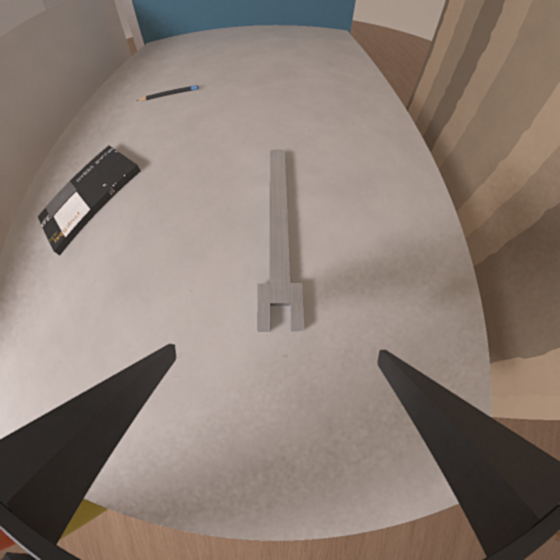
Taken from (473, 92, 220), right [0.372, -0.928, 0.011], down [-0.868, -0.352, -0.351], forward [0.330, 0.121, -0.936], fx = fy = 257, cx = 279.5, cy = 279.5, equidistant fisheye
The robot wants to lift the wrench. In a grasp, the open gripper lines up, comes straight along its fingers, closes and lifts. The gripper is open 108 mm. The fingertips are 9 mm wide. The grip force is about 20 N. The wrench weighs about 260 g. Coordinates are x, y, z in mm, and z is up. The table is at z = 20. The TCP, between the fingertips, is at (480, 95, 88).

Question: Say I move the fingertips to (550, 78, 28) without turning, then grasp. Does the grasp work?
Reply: No.
